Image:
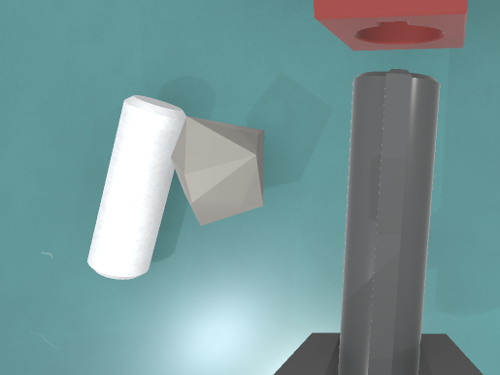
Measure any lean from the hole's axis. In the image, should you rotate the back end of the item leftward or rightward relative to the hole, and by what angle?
Rightward, 3.2°
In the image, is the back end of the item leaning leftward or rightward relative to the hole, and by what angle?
Leftward, 3.2°
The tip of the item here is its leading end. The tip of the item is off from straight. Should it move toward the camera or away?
toward
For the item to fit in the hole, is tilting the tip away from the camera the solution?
No
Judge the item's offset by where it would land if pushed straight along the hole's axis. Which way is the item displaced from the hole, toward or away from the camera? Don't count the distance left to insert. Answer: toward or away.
toward
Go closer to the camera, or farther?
Farther.
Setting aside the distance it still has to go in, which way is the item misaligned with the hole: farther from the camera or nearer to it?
Nearer
